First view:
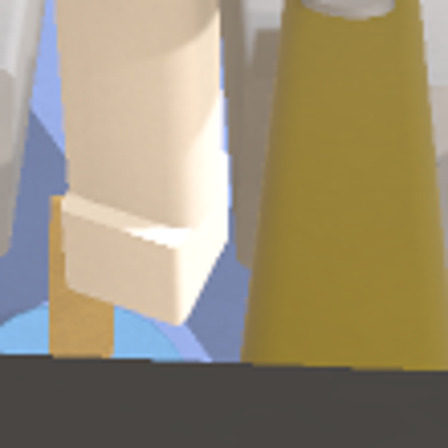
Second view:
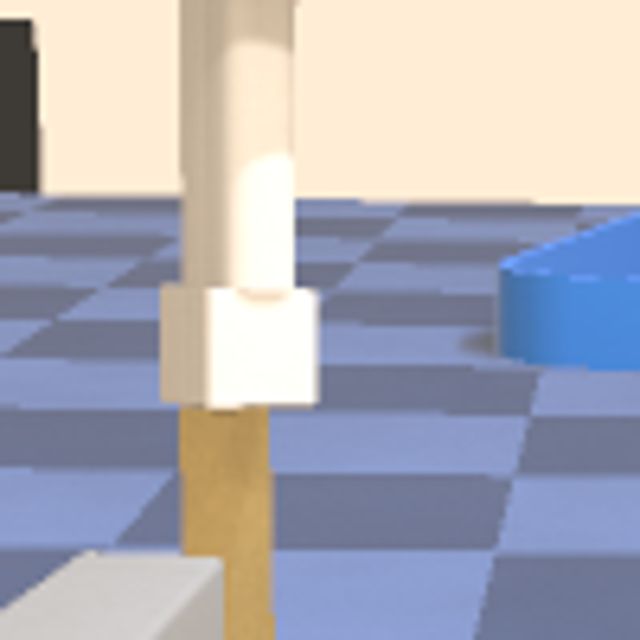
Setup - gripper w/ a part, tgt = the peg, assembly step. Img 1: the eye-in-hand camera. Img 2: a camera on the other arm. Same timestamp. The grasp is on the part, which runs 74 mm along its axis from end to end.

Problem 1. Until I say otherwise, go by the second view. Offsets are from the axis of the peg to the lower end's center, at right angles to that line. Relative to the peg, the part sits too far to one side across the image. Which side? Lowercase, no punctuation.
right
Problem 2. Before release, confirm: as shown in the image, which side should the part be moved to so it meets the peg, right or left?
Left
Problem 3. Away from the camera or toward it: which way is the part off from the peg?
toward
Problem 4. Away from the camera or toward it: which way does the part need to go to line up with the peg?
away
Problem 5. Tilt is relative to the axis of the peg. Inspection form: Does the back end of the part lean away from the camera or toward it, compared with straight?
The back end leans 7° away from the camera.
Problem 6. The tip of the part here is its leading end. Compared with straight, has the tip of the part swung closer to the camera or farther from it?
closer
